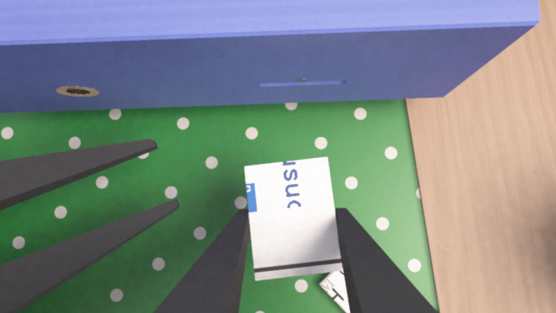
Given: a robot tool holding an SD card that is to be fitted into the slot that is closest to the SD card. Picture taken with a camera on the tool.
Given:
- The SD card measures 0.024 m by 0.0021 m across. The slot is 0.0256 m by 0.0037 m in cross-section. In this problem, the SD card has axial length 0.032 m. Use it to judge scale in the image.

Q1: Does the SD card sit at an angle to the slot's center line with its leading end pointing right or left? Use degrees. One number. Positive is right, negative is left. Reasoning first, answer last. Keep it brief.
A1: Leading end at (285, 162)
30 mm back along its center line: (298, 268)
If it were straight, that would be at (289, 268)
The difference has a component of 8.8 px right
At about 3.59 px/mm, that's 8.8 / 3.59 = 2.5 mm
Its back end leans asin(2.5 / 30) = 5° that way, so its leading end points left
=> -5
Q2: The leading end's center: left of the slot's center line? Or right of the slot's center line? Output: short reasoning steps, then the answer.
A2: Leading end at (285, 162), slot at (302, 83)
Gap along the axis ≈ 23.3 mm
Pushed straight in, it lands at (283, 83)
Its miss has a component of 19.3 px left
Scale that way ≈ 3.38 px/mm
Offset = 19.3 / 3.38 = 5.7 mm
=> Left
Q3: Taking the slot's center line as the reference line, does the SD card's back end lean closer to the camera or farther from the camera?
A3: Closer
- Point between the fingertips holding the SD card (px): (292, 214)
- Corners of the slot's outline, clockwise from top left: (259, 83), (346, 80), (345, 83), (260, 86)
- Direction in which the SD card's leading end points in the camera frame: [-0.11, -0.97, 0.23]
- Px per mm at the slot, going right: 3.4
